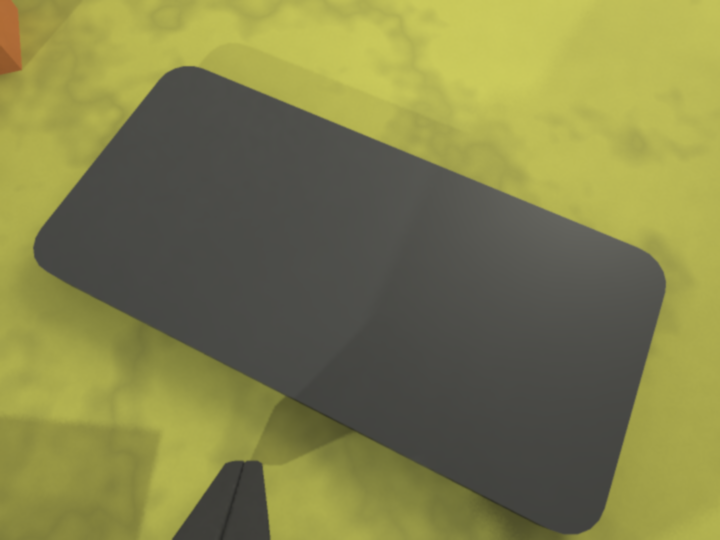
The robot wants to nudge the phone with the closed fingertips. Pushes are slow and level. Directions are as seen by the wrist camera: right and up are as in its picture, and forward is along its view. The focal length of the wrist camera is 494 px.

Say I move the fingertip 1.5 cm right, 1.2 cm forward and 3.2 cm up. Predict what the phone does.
It slides along with almost no turn.
